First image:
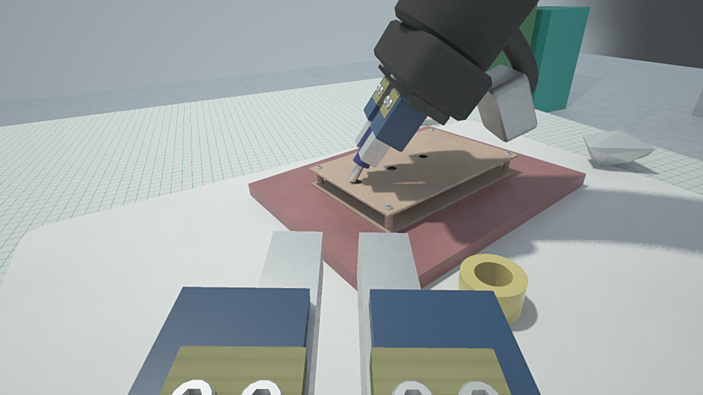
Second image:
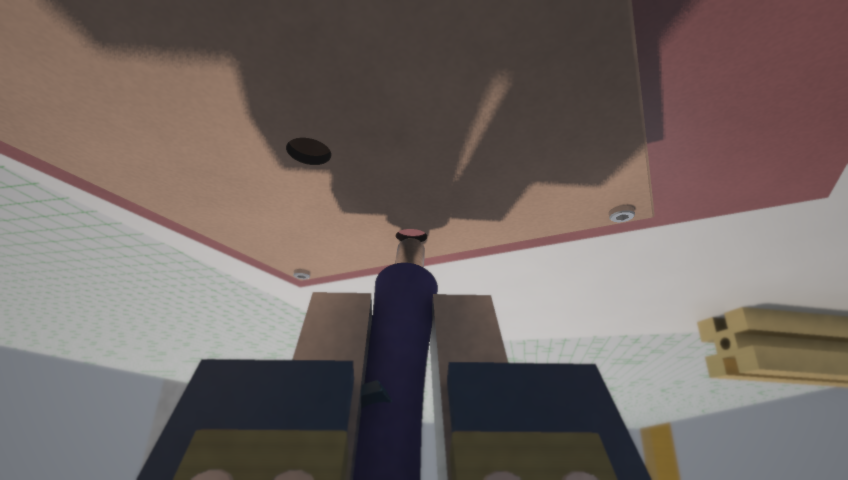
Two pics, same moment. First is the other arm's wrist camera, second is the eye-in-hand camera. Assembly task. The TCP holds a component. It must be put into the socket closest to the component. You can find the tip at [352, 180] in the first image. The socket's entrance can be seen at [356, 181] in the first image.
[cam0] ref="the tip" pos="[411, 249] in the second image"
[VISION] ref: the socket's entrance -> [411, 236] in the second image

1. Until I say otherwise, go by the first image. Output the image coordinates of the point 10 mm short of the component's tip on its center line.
[358, 168]
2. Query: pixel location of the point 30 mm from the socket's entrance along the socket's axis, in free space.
[354, 141]
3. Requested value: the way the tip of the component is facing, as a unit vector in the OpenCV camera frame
[-0.46, 0.82, 0.34]
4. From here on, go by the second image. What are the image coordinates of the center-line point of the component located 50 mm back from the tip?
[384, 464]
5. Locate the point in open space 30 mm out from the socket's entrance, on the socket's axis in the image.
[405, 375]
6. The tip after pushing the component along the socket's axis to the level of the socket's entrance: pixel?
[411, 242]
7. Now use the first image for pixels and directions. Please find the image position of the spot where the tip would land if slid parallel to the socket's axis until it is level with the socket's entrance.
[352, 182]
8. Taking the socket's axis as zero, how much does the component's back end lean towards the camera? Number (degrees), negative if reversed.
-6
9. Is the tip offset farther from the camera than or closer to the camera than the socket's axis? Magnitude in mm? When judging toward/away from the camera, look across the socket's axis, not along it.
0 mm
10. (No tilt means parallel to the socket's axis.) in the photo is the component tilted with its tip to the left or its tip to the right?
left
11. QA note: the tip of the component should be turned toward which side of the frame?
Right
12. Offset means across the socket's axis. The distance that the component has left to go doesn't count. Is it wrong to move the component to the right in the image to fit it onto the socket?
No
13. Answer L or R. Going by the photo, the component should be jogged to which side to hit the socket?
R
